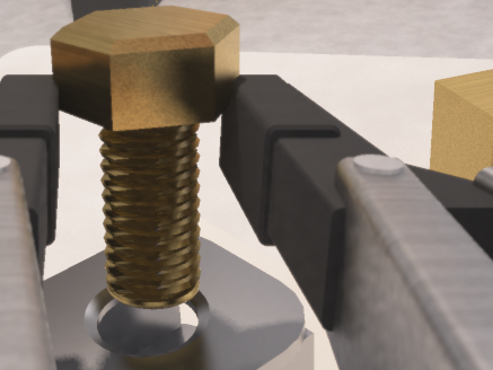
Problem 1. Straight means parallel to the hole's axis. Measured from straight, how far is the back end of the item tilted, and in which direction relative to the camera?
6°, away from the camera

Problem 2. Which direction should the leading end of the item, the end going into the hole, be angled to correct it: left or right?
right

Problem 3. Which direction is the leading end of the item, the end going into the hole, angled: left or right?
left

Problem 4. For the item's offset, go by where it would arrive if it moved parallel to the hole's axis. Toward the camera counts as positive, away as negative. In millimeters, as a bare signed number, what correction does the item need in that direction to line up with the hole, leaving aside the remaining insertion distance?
2.0

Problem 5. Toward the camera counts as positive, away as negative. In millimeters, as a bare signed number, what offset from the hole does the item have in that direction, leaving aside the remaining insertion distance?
-2.0

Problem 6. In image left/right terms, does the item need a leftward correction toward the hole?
Yes
